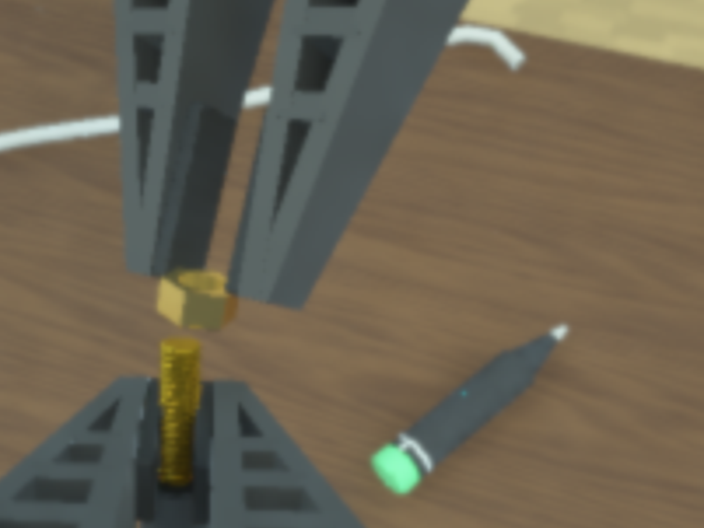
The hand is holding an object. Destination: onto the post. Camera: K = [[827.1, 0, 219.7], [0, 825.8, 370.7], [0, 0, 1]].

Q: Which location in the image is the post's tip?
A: [180, 342]
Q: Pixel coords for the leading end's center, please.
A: [196, 316]
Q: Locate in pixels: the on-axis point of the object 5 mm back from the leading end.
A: [201, 282]
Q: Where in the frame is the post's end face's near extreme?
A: [180, 349]
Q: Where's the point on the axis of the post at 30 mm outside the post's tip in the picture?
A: [184, 117]
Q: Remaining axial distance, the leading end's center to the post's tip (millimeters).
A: 3.5 mm
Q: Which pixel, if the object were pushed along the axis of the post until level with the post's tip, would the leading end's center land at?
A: [195, 340]
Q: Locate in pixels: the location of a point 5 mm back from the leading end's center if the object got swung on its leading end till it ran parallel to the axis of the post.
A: [197, 281]
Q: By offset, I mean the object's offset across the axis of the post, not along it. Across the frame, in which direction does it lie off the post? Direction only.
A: right
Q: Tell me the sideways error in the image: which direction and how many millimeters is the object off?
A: Right, 2.1 mm
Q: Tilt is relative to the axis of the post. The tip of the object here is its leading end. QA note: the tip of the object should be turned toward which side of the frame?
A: Right
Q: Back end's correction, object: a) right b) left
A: b
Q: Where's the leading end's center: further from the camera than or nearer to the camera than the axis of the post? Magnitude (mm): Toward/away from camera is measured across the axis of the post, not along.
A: 1.4 mm further
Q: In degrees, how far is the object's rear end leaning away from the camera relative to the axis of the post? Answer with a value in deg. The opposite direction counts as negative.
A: -5
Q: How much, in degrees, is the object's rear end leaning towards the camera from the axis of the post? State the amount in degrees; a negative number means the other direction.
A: 5
